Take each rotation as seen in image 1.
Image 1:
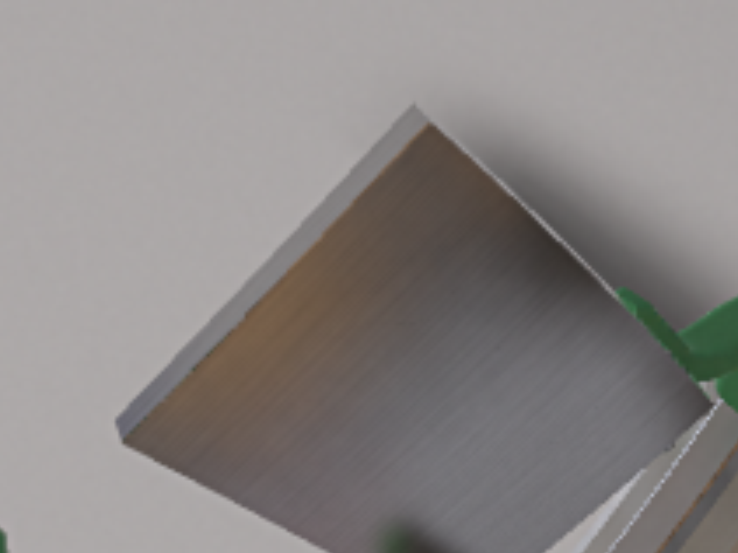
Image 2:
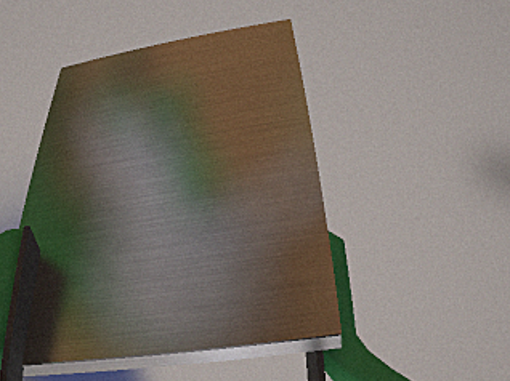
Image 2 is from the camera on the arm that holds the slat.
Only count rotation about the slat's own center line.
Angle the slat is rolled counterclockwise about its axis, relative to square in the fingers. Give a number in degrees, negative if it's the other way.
-15
